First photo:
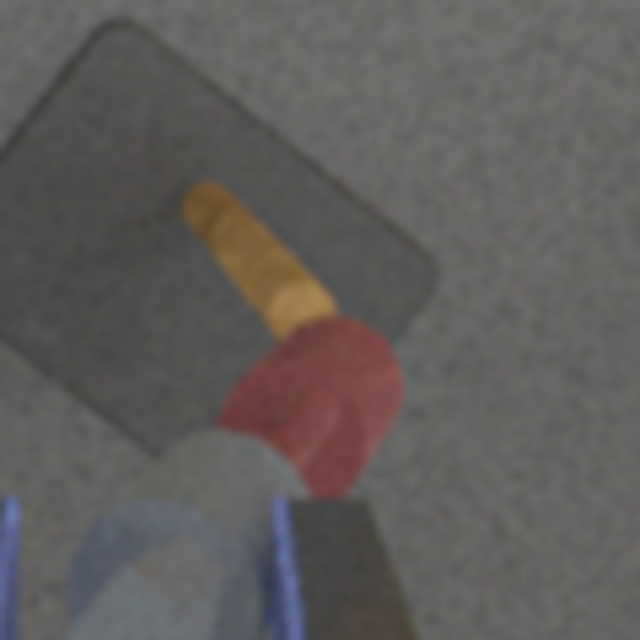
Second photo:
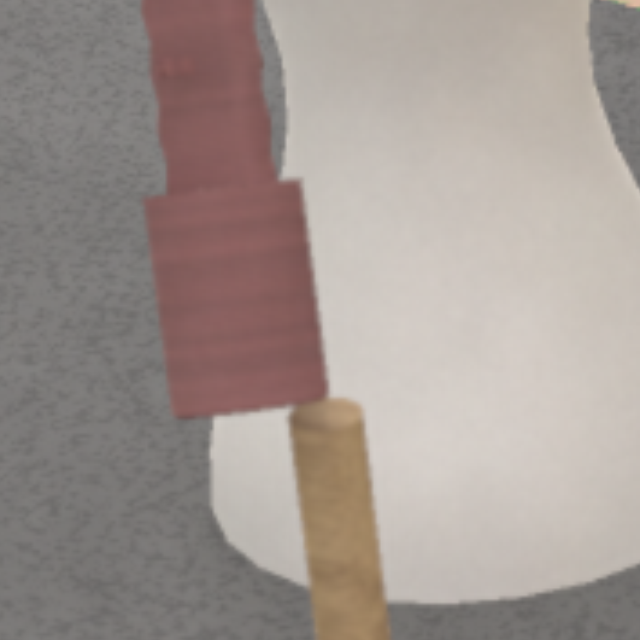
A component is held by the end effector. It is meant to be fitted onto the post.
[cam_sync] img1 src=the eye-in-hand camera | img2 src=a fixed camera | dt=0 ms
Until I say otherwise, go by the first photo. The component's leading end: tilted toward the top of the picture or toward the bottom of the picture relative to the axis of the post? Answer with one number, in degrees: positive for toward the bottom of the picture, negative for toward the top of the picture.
-1
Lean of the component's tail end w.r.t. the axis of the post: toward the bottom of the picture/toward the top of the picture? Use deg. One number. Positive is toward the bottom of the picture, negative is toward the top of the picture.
1
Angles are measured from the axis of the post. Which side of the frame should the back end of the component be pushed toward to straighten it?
Right
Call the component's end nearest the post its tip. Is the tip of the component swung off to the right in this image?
Yes.
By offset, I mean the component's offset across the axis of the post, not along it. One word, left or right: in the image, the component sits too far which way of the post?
right
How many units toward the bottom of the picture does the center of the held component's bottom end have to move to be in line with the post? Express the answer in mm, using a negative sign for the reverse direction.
-5.3
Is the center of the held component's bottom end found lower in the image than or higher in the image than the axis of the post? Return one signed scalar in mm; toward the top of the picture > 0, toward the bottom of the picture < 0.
-5.3
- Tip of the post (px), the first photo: (303, 316)
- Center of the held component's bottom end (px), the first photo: (334, 383)
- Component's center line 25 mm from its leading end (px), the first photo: (266, 469)
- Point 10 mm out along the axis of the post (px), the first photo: (327, 343)
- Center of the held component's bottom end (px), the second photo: (251, 408)
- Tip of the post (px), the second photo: (325, 414)
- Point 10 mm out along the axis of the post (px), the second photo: (310, 295)
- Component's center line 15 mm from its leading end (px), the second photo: (225, 209)
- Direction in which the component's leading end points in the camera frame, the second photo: [0.12, 0.99, 0.07]
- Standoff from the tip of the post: 2.4 mm
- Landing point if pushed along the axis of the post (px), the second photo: (255, 436)
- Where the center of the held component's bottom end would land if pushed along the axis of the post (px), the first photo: (329, 376)
